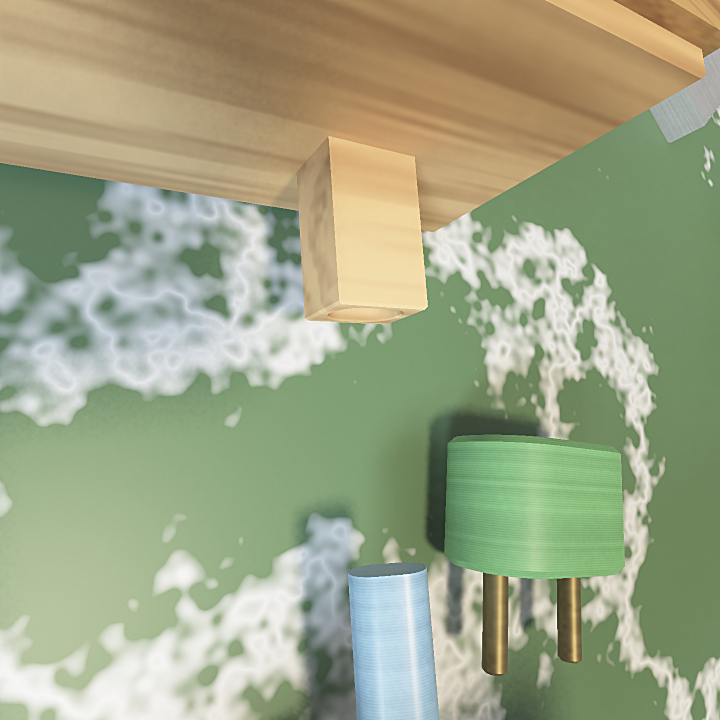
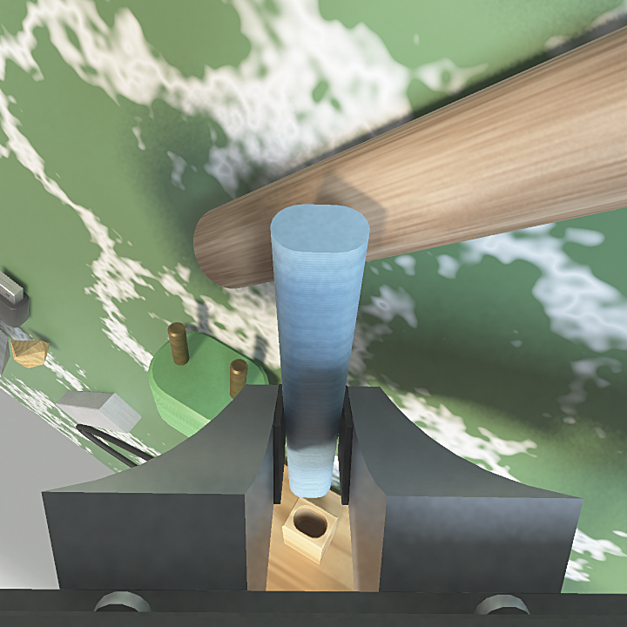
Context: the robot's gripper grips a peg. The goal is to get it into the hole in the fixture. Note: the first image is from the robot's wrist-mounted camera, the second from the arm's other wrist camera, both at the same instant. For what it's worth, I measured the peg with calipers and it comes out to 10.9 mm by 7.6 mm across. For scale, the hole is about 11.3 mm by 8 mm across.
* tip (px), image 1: (387, 569)
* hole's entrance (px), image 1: (365, 315)
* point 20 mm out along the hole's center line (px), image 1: (375, 454)
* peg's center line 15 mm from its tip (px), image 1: (396, 686)
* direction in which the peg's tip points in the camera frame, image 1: [-0.07, -0.99, 0.16]
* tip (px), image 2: (310, 482)
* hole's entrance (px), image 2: (310, 521)
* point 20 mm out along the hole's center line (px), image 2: (311, 502)
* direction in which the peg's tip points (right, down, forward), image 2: [-0.03, 0.60, 0.80]
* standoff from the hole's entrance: 0.0357 m
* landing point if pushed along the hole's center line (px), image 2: (308, 519)
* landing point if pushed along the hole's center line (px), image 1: (369, 315)
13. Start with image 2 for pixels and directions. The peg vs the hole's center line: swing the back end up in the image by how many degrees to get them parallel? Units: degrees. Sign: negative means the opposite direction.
1
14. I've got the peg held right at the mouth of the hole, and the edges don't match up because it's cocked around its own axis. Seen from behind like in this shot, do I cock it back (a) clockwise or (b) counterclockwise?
a
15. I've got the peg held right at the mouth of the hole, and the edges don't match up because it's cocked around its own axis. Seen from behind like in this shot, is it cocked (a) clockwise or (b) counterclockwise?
b
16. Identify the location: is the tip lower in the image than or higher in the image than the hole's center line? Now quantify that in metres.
higher, 0.0006 m
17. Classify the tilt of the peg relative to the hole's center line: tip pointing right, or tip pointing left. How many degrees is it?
0°
